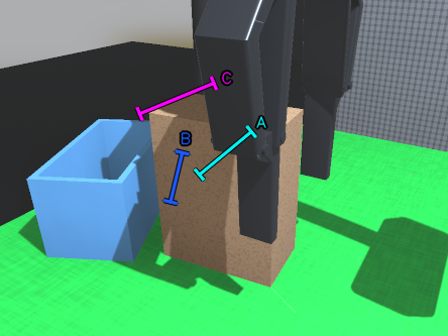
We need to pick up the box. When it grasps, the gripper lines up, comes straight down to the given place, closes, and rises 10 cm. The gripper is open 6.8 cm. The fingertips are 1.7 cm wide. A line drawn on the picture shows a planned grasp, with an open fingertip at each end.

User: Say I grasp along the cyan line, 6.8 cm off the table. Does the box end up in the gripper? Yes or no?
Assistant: Yes
